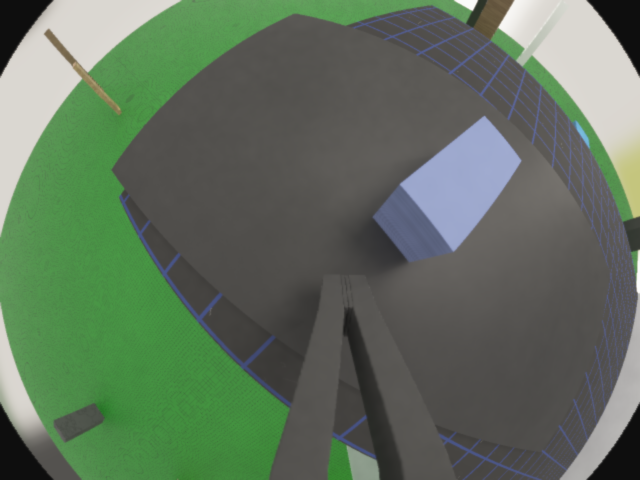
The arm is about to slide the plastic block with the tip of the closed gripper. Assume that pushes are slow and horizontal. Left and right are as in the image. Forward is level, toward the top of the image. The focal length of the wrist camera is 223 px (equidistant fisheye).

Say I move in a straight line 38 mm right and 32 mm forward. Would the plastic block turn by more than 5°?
No.
